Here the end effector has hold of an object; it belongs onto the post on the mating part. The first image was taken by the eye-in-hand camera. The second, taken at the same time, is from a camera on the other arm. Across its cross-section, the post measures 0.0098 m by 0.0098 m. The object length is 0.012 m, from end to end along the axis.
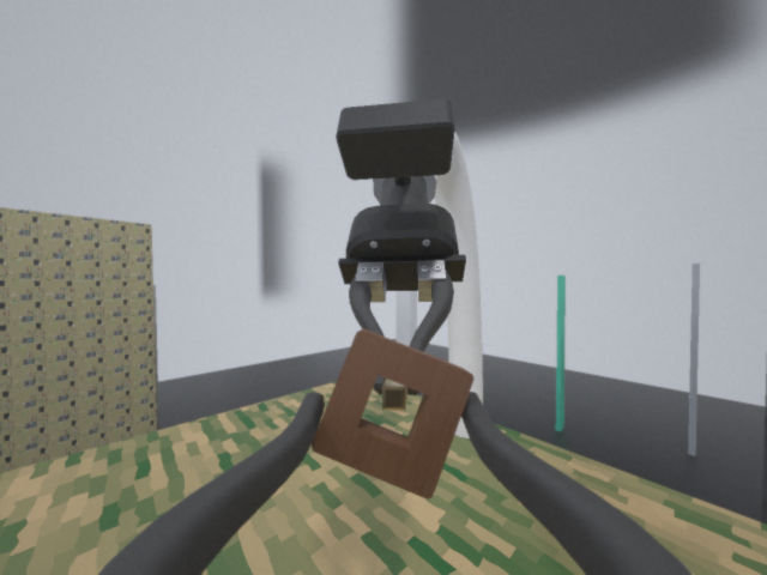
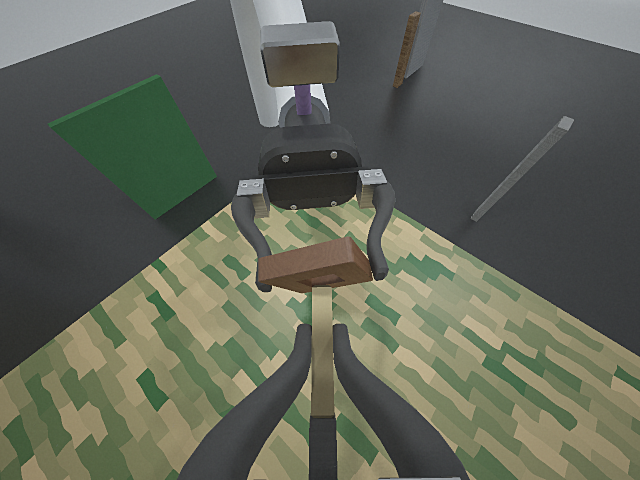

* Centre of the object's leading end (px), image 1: (393, 402)
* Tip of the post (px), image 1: (393, 398)
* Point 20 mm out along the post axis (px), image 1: (388, 414)
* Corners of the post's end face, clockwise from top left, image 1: (385, 389), (402, 390), (402, 408), (385, 407)
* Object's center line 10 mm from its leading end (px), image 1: (393, 410)
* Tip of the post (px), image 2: (321, 286)
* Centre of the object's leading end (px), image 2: (321, 281)
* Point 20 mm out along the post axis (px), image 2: (321, 250)
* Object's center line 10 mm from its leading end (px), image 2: (319, 263)
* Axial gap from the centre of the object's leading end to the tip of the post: 3 mm
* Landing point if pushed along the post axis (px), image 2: (321, 286)
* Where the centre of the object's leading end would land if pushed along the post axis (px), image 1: (393, 400)
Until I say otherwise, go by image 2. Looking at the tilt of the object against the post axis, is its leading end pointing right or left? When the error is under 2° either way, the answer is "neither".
Right
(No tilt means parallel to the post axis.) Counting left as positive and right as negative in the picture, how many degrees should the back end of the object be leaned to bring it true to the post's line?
-6°
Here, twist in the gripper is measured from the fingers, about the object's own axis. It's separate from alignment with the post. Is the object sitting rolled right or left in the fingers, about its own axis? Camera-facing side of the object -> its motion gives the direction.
Left
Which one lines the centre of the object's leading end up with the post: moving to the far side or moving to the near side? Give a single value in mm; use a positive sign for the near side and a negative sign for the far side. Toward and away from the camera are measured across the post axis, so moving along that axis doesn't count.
1
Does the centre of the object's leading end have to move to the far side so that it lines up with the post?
No
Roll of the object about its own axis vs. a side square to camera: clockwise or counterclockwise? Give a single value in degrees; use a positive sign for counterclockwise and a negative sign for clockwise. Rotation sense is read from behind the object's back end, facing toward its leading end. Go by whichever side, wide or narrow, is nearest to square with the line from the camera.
-21
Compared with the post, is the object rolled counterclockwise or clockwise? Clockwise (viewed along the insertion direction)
Clockwise
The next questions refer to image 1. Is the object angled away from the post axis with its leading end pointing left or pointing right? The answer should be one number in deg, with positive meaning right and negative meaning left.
-5
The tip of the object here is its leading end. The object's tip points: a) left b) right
a
